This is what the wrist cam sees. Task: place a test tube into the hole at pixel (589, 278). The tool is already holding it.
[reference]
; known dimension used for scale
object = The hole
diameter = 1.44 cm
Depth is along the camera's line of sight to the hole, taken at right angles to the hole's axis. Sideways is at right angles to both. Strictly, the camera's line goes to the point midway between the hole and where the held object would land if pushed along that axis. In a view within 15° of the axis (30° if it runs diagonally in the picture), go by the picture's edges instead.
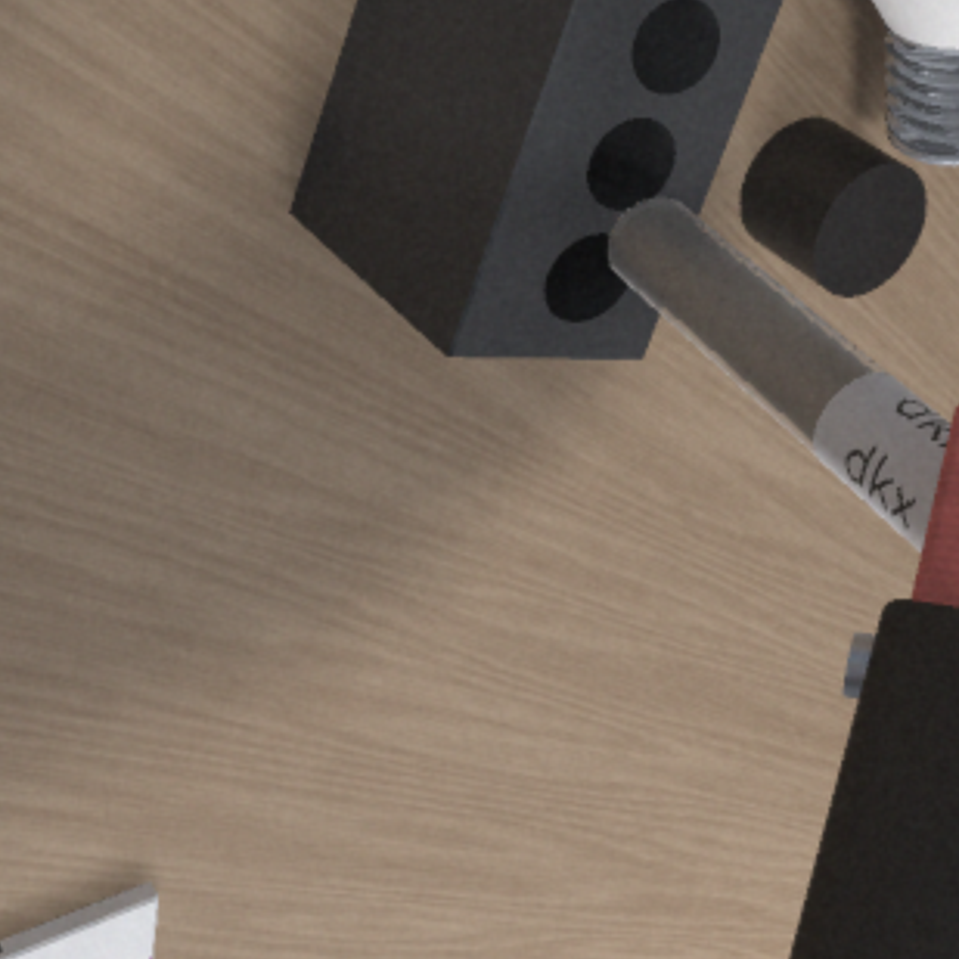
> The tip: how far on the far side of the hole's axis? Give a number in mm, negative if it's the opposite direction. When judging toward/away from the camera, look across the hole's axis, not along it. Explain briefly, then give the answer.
Tip at (647, 236), hole at (589, 278)
Gap along the axis ≈ 10.2 mm
Pushed straight in, it lands at (605, 205)
Its miss has a component of 35.3 px to the near side
Scale that way ≈ 5.3 px/mm
Offset = 35.3 / 5.3 = 6.7 mm
So: -6.7
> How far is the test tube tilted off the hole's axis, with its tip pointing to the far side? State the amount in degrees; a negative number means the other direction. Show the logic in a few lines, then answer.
If it were straight, the test tube would be seen about 45° from end-on
It's seen about 41° from end-on
Its rear end leans 45 - 41 = 4° to the near side, so its tip points to the far side
So: 4
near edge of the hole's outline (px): (558, 255)
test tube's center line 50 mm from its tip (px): (864, 424)
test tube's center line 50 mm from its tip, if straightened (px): (892, 417)
